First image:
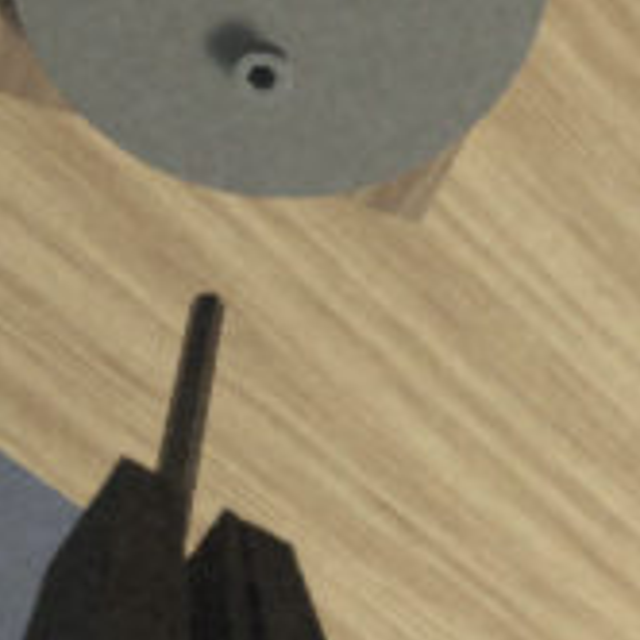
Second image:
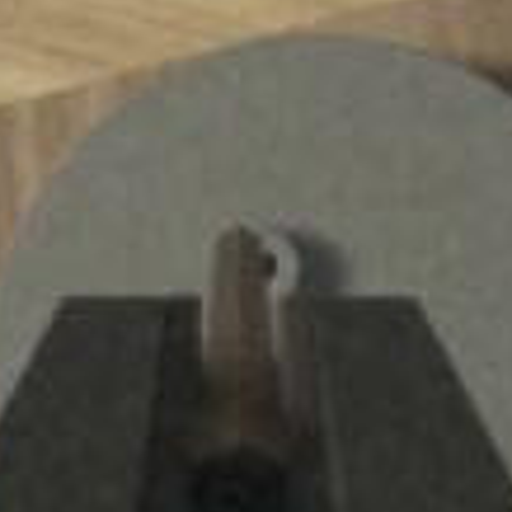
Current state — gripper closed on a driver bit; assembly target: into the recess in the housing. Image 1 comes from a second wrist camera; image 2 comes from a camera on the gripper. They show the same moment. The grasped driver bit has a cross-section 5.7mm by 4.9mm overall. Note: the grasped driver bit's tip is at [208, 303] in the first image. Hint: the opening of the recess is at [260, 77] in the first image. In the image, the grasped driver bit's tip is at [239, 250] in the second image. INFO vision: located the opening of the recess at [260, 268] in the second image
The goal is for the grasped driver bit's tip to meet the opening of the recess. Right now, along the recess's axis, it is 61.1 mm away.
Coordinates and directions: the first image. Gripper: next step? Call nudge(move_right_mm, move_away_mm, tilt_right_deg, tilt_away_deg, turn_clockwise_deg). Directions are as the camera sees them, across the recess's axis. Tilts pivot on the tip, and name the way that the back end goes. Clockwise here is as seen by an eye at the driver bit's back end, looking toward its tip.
nudge(1.2, -7.4, -1, 6, -15)

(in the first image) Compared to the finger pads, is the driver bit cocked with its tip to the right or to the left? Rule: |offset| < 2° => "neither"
neither
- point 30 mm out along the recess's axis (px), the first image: [244, 159]
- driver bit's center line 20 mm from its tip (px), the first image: [192, 388]
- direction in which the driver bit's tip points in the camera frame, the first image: [0.14, -0.48, 0.86]
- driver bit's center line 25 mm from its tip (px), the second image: [239, 300]
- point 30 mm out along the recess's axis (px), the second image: [258, 289]
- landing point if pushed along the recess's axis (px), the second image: [249, 220]
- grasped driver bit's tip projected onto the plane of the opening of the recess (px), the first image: [249, 106]

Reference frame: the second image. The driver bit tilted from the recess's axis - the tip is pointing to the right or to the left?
left
